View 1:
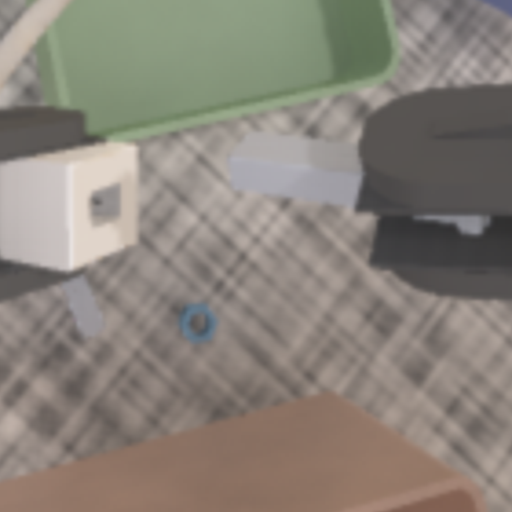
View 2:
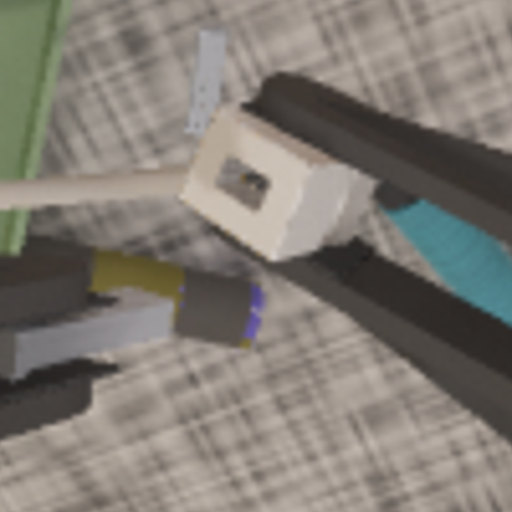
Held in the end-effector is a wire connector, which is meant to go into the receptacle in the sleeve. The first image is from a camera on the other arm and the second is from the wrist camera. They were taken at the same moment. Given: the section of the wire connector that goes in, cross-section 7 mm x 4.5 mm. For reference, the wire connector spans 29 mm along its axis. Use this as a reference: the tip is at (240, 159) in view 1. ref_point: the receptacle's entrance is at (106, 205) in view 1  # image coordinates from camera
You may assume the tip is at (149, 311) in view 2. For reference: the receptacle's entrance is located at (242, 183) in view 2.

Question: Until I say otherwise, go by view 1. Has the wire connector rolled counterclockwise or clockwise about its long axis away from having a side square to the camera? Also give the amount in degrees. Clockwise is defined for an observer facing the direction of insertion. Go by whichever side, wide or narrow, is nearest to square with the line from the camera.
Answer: Hard to tell from this view: probably between 24 degrees counterclockwise and 54 degrees counterclockwise. I'd look again from closer, or from another side.

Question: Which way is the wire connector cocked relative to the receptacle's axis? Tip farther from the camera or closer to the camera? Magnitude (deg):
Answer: closer, 2 degrees

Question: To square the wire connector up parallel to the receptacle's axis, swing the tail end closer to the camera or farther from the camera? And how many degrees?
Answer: closer, 2 degrees

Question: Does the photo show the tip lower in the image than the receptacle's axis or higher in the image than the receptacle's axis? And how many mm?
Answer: higher, 8.1 mm

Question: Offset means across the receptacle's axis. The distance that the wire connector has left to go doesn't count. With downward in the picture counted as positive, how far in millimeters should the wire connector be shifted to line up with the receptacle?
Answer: +8.1 mm

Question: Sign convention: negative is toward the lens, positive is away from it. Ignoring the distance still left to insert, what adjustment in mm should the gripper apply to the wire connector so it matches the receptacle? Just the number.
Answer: 10.2

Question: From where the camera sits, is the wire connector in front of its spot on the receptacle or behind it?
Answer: in front

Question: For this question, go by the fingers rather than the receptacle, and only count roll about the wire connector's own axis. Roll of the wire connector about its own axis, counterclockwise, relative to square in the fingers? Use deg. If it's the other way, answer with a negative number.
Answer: -9
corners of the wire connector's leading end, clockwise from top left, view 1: (249, 129), (254, 162), (230, 190), (225, 156)
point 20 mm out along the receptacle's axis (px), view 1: (233, 225)
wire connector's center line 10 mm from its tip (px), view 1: (318, 169)
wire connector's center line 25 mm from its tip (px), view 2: (11, 340)
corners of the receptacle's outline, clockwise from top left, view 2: (227, 152), (272, 180), (257, 214), (213, 185)
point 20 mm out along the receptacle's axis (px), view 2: (156, 198)
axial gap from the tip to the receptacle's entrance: 25.1 mm
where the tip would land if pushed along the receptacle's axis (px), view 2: (259, 280)
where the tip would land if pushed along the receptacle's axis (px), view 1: (72, 139)
